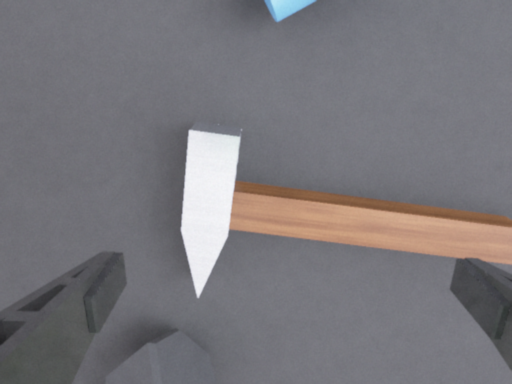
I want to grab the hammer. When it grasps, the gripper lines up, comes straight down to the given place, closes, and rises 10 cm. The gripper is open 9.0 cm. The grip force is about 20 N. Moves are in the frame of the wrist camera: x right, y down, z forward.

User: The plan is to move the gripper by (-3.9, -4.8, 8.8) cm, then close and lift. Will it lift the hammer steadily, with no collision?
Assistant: Yes

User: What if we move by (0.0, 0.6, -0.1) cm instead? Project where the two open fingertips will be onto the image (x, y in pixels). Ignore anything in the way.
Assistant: (125, 290) and (453, 295)

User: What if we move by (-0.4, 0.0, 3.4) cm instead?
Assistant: (146, 249) and (392, 253)

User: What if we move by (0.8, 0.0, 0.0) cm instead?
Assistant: (155, 268) and (481, 273)
